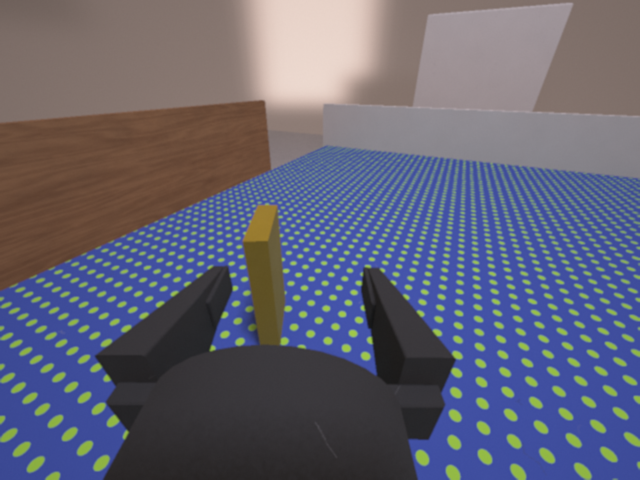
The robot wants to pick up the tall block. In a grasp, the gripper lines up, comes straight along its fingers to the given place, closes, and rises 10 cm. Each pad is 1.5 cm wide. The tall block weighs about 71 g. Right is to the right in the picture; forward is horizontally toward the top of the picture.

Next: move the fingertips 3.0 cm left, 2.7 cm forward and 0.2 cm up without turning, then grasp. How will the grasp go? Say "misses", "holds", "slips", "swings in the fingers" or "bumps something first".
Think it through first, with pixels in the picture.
Open fingertips: (191, 243) and (302, 244)
Their height above the table: 10.1 cm
Way in: clear.
Between the pads: nothing. They close 0.6 cm short of it.
Answer: misses

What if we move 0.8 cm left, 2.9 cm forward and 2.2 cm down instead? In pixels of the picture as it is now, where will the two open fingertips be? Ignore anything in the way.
(237, 276) and (338, 276)

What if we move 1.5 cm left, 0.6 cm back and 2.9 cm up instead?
(178, 230) and (334, 231)

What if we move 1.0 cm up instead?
(227, 261) and (363, 262)

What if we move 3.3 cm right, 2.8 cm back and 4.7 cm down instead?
(299, 390) and (429, 392)
